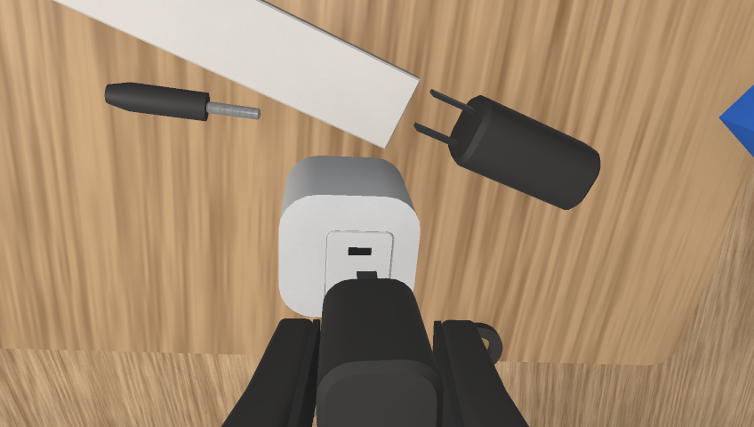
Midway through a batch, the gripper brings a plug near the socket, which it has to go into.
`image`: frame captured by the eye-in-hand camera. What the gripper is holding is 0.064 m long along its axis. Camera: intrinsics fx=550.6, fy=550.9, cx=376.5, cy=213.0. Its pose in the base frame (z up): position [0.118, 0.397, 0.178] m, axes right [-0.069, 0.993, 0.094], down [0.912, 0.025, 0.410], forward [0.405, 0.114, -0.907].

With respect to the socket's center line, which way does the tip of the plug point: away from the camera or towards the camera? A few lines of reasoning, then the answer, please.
If it were straight, the plug would be seen about 33° from end-on
It's seen about 24° from end-on
Its rear end leans 33 - 24 = 9° towards the camera, so its tip points away from the camera
Answer: Away

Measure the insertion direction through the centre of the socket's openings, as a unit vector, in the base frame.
[0.00, 0.00, -1.00]

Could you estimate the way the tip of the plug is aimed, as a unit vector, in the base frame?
[0.15, 0.04, -0.99]

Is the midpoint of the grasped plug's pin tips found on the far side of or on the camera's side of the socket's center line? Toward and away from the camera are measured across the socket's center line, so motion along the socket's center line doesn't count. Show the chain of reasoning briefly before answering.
Tip at (366, 291), socket at (358, 268)
Gap along the axis ≈ 9.0 mm
Pushed straight in, it lands at (364, 277)
Its miss has a component of 9.5 px away from the camera
Scale that way ≈ 2.59 px/mm
Offset = 9.5 / 2.59 = 3.7 mm
Answer: Far side

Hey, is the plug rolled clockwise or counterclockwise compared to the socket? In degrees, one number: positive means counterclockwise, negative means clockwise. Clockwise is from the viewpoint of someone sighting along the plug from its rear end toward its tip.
3

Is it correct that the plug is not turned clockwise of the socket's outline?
Yes

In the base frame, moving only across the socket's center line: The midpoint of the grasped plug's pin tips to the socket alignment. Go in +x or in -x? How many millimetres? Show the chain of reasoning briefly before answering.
Move right ≈ -1.5 mm, along [-0.17, 0.98, 0.00]
Move away from the camera ≈ -3.7 mm, along [0.98, 0.17, 0.00]
x: -1.5 × -0.17 + -3.7 × 0.98 = -3.4 mm
Answer: -x, 3.4 mm

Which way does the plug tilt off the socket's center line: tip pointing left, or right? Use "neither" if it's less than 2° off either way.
neither

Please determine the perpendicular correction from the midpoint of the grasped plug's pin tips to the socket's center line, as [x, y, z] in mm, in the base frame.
[-3.3, -2.1, 0.0]
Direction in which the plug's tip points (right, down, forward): [-0.06, -0.27, 0.96]
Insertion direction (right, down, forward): [-0.09, -0.41, 0.91]
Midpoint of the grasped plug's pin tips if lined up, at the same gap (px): (360, 282)
